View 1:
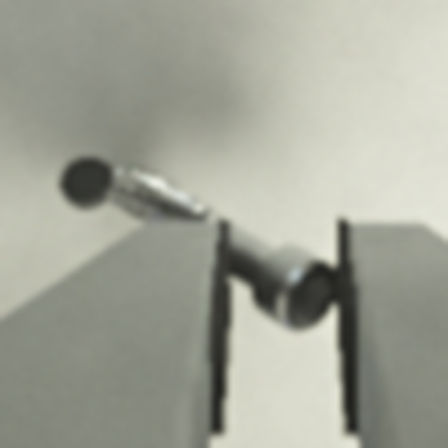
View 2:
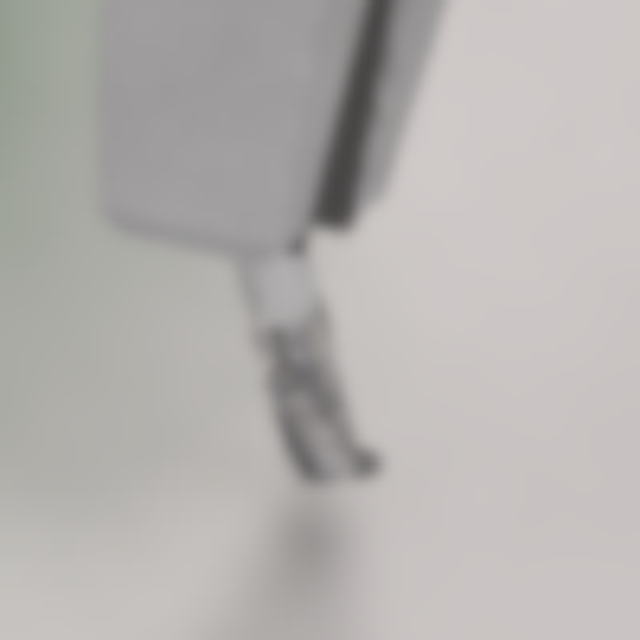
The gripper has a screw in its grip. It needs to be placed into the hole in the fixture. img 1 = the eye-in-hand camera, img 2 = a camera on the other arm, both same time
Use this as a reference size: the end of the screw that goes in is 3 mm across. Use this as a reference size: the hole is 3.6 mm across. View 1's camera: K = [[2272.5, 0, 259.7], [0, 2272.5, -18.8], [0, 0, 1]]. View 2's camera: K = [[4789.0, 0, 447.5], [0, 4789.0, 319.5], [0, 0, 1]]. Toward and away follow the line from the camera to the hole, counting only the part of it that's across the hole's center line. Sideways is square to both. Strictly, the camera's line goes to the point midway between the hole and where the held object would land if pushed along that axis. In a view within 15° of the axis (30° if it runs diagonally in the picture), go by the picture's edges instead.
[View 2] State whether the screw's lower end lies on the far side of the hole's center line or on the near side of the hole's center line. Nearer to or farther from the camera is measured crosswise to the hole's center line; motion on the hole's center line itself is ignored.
near side

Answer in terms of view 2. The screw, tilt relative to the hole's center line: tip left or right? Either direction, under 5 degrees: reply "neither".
right

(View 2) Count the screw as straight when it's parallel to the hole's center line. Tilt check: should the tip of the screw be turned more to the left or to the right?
left

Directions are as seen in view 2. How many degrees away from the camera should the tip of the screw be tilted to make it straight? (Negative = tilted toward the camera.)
-23.5°

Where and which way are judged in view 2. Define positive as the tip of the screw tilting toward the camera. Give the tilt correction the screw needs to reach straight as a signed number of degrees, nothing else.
23.5
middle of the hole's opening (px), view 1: (87, 183)
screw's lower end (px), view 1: (127, 186)
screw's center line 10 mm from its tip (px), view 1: (224, 244)
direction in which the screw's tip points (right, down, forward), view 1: [-0.62, -0.29, 0.73]
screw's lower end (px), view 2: (323, 460)
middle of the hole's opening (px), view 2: (339, 461)
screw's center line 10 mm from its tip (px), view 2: (278, 282)
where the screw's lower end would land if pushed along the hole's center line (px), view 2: (321, 485)
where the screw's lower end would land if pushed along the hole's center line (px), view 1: (124, 180)

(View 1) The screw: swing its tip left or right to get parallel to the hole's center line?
right

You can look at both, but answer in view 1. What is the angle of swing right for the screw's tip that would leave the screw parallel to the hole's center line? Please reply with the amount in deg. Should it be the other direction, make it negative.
20.3
